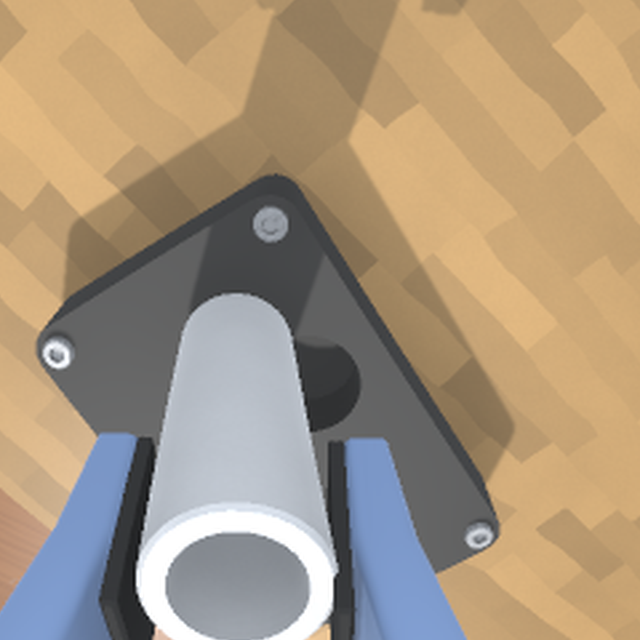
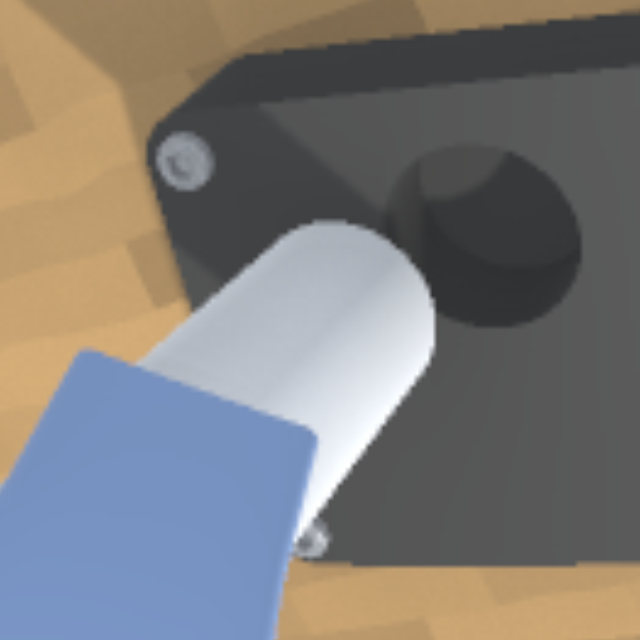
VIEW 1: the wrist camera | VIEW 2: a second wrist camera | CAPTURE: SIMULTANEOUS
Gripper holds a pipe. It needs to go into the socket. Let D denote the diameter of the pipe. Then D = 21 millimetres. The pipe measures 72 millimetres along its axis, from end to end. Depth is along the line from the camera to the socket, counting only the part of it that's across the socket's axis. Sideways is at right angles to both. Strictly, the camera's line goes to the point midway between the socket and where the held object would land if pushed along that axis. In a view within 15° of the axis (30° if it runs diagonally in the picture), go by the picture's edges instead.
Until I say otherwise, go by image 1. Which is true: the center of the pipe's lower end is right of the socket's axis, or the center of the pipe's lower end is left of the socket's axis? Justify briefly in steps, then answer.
Tip at (236, 347), socket at (306, 385)
Gap along the axis ≈ 4.4 mm
Pushed straight in, it lands at (238, 337)
Its miss has a component of 71.9 px left
Scale that way ≈ 5.11 px/mm
Offset = 71.9 / 5.11 = 14.1 mm
Answer: Left
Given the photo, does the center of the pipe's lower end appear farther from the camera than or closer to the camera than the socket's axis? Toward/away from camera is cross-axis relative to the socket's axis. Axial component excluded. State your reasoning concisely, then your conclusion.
Image 1: tip at (236, 347), socket at (306, 385)
Image 2: tip at (344, 313), socket at (480, 239)
Let g be the gap along the axis, d the offset away from image 1's camera, and s the offset to the right in image 1
s ≈ -14.1 mm
In image 1 it looks -7.1 mm out along the axis: 0.47 g + 0.88 d + 0.09 s = -7.1
In image 2 it looks -9.1 mm across the axis (right is positive): 1.0 d + 0.01 s = -9.1
Solving: g = 4.4 mm, d = -9.0 mm
Answer: Closer
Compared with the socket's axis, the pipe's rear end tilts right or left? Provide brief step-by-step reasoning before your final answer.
Tip at (236, 347)
50 mm back along its center line: (236, 482)
If it were straight, that would be at (206, 507)
The difference has a component of 28.7 px right
At about 7.76 px/mm, that's 28.7 / 7.76 = 3.7 mm
Its rear end leans asin(3.7 / 50) = 4° that way, so its tip points left
Answer: Right
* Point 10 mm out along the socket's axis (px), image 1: (306, 410)
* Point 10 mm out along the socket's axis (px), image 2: (455, 284)
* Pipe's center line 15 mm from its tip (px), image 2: (288, 373)
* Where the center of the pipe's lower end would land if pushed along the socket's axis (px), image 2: (357, 293)
